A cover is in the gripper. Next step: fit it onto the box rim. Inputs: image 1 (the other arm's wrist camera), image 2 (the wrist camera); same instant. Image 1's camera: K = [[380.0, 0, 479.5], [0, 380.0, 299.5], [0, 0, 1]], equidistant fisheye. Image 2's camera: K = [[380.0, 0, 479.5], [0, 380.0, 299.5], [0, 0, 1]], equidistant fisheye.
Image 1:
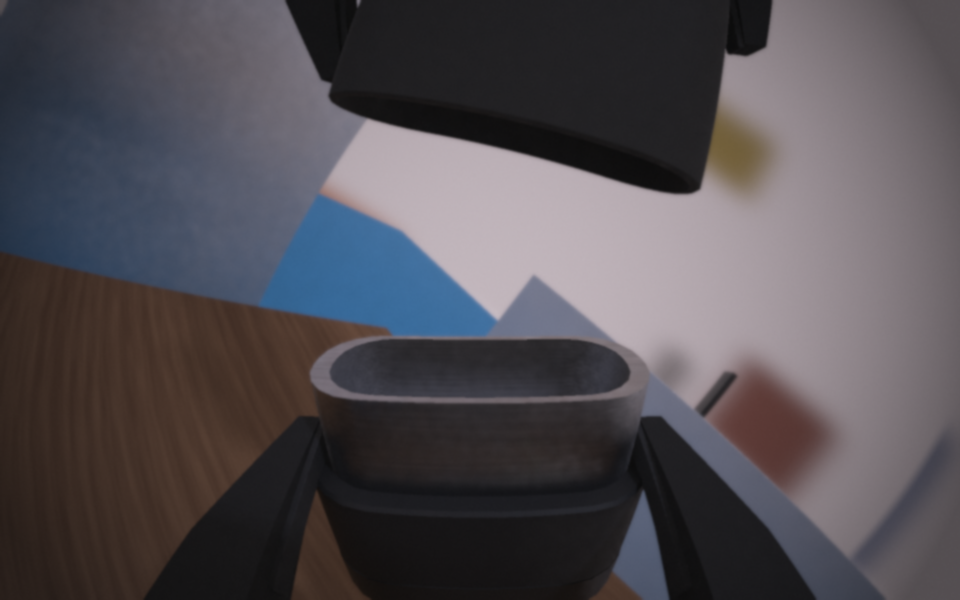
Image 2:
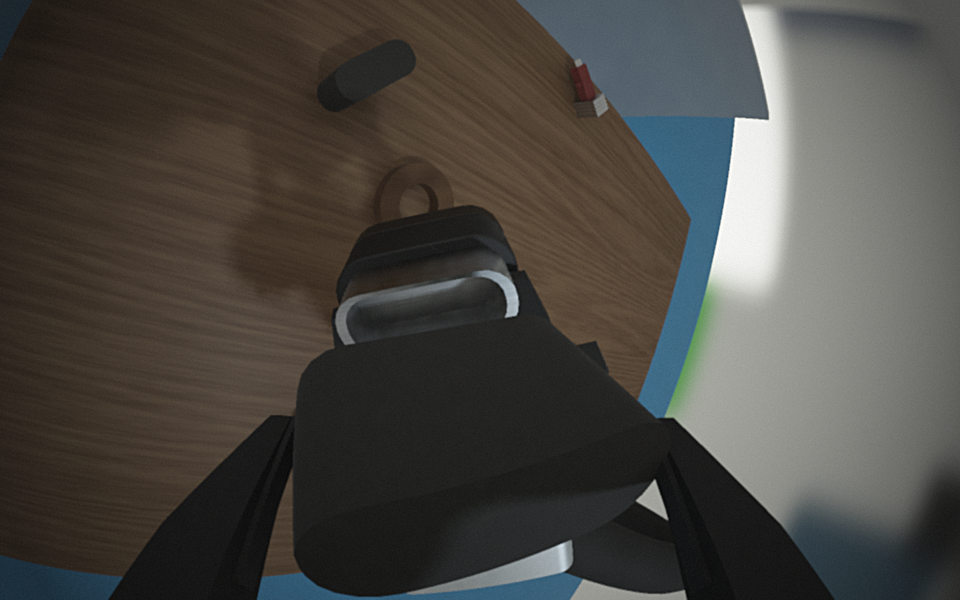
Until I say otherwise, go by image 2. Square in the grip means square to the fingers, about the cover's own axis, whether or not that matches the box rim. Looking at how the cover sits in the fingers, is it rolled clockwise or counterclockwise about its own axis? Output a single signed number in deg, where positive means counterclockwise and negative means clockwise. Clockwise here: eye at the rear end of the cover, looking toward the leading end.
1
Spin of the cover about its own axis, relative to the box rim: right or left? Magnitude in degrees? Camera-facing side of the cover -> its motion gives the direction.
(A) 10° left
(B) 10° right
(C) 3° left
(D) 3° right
B
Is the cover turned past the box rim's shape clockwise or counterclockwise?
clockwise
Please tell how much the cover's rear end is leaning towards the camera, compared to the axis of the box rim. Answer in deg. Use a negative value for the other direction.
6
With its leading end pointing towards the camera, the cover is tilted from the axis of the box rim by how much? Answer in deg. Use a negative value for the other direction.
-6
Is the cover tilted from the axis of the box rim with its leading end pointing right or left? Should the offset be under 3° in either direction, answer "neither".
Left
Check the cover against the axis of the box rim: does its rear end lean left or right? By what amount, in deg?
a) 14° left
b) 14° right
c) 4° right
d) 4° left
b
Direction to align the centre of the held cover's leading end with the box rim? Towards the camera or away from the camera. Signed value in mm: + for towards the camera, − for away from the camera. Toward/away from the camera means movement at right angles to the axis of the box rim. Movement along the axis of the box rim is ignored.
-4.8
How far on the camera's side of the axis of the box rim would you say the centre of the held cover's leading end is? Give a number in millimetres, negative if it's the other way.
4.8
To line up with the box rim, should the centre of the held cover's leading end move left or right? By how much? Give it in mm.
Left, 2.9 mm
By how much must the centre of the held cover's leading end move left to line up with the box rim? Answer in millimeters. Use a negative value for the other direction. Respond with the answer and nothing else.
2.9
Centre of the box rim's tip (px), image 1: [480, 364]
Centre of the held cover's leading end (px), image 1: [508, 137]
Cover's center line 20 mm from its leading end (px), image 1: [542, 16]
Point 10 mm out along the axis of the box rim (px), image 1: [480, 297]
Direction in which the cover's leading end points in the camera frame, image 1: [-0.25, 0.94, 0.24]
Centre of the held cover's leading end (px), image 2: [438, 383]
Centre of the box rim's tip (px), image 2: [425, 317]
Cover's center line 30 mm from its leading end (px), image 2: [499, 508]
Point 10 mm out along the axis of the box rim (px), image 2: [425, 338]
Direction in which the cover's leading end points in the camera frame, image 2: [-0.34, -0.39, 0.86]
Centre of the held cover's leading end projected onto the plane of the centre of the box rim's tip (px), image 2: [436, 301]
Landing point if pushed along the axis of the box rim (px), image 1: [505, 352]
